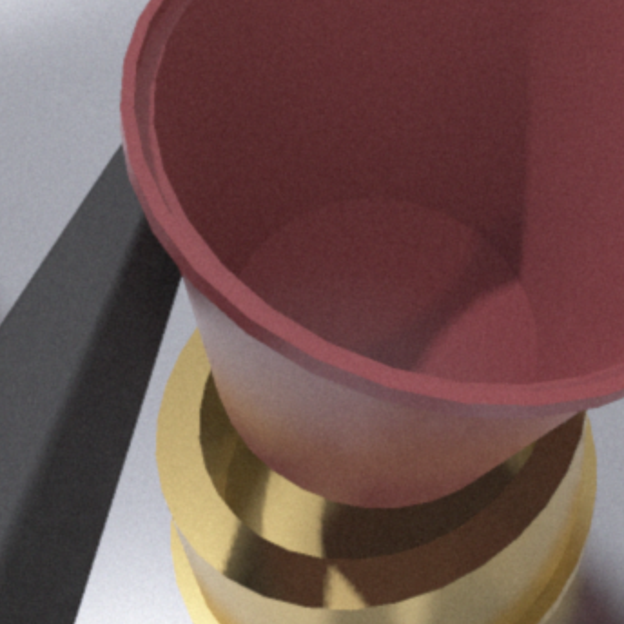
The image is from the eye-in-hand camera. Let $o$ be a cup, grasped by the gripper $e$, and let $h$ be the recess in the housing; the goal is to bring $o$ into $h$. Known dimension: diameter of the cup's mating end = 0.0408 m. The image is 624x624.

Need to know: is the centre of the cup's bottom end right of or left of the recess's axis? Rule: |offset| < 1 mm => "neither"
Right

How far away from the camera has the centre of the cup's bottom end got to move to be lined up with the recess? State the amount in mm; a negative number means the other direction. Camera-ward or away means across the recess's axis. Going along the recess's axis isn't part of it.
-1.2

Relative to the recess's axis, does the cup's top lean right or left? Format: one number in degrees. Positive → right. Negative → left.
14

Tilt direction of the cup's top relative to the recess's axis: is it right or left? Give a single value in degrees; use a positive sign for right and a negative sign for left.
14

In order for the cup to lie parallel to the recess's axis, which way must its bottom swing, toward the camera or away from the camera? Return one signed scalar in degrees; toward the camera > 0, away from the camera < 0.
11

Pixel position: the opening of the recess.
[379, 377]

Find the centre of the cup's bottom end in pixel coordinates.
[386, 331]

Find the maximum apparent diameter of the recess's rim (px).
362 px

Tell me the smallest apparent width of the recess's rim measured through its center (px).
298 px

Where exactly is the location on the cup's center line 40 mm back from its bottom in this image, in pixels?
[466, 117]

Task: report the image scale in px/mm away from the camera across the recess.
6.9

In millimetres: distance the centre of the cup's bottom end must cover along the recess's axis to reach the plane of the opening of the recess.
7.0 mm

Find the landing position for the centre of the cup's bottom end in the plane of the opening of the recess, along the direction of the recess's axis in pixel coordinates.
[390, 367]

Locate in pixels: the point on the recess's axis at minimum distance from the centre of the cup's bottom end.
[374, 342]

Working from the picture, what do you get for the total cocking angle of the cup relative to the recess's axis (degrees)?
18°
